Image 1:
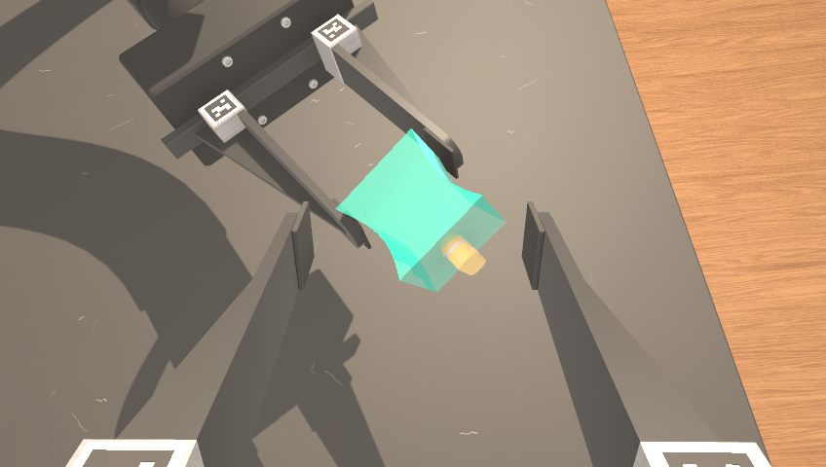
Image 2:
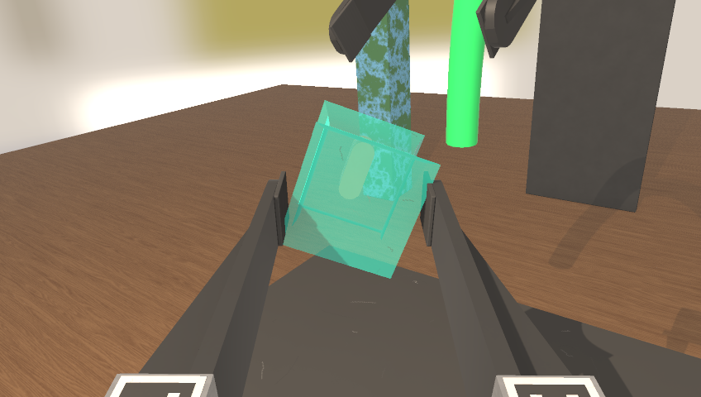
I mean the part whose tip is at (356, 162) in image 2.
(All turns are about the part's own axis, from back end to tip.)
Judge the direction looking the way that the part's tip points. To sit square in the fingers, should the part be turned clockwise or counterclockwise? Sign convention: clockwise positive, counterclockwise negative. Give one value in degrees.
-19
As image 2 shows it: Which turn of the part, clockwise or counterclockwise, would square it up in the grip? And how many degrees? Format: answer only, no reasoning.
19° counterclockwise
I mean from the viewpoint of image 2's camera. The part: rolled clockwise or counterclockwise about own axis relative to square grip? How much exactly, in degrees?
19° clockwise
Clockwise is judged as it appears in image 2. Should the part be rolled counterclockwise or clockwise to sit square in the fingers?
Counterclockwise
